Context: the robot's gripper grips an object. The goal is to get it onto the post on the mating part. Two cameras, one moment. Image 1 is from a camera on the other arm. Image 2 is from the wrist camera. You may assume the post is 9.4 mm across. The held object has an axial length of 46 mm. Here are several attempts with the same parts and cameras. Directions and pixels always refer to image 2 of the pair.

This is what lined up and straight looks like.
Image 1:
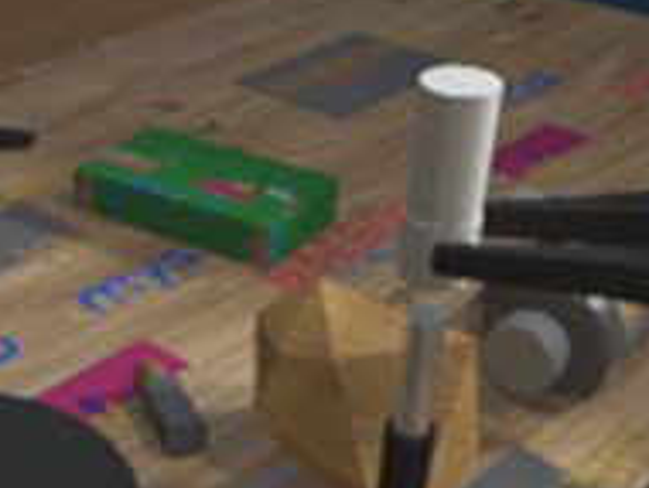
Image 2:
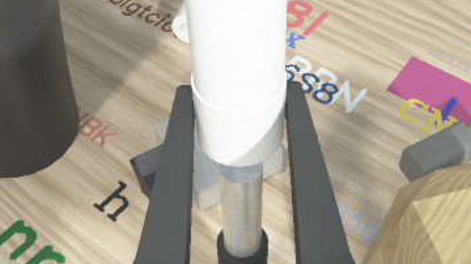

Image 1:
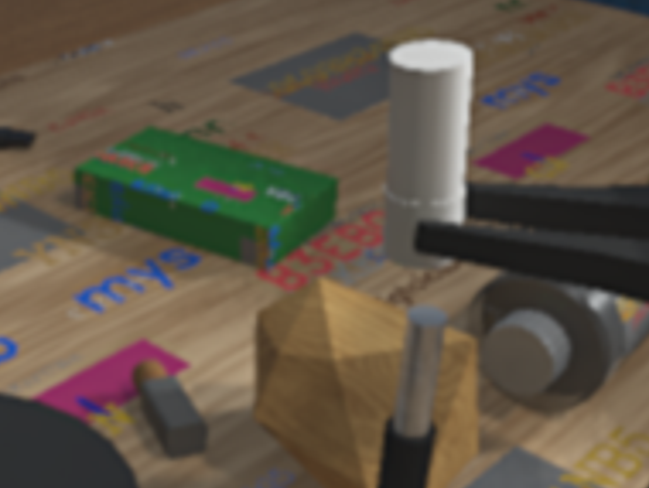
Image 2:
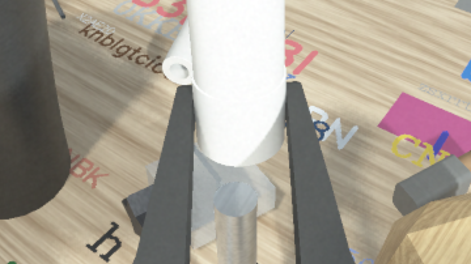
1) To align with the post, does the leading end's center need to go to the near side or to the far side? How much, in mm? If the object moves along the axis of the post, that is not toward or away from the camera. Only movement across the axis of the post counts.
near side, 3.3 mm
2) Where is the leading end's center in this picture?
(240, 136)
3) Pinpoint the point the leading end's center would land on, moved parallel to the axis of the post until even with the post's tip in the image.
(241, 186)
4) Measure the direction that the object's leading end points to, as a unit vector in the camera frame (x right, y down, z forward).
[0.10, 0.83, 0.54]
